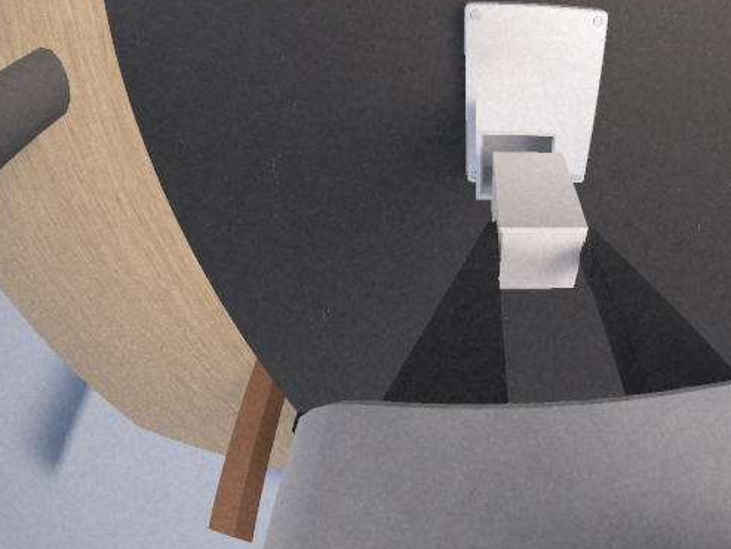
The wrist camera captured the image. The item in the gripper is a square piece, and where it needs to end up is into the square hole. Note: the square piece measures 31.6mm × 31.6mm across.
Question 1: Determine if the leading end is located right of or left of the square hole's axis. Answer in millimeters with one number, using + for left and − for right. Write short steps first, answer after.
Leading end at (525, 179), square hole at (516, 166)
Gap along the axis ≈ 7.7 mm
Pushed straight in, it lands at (523, 171)
Its miss has a component of 6.4 px right
Scale that way ≈ 2.03 px/mm
Offset = 6.4 / 2.03 = 3.2 mm
Answer: -3.2

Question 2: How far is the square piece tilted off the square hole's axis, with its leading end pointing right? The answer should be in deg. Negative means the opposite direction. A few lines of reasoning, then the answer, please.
Leading end at (525, 179)
50 mm back along its center line: (538, 252)
If it were straight, that would be at (538, 252)
The difference has a component of 0.0 px left
At about 2.63 px/mm, that's 0.0 / 2.63 = 0.0 mm
Its back end leans asin(0.0 / 50) = 0° that way
Answer: 0

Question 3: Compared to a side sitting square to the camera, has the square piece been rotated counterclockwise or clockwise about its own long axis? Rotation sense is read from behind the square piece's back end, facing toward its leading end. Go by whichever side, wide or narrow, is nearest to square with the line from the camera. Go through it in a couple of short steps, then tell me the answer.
Across its leading end, its midline runs from (494, 179) to (555, 180)
Square to the camera, that would run from (495, 185) to (555, 174)
So it's rolled about 13° clockwise
Answer: clockwise

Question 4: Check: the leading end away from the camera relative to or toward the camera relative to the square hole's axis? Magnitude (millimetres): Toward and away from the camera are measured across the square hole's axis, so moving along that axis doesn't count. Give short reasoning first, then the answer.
Leading end at (525, 179), square hole at (516, 166)
Gap along the axis ≈ 7.7 mm
Pushed straight in, it lands at (523, 171)
Its miss has a component of 5.4 px away from the camera
Scale that way ≈ 1.72 px/mm
Offset = 5.4 / 1.72 = 3.1 mm
Answer: 3.1 mm away

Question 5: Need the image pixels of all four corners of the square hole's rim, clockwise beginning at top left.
(483, 136), (553, 137), (546, 194), (482, 194)
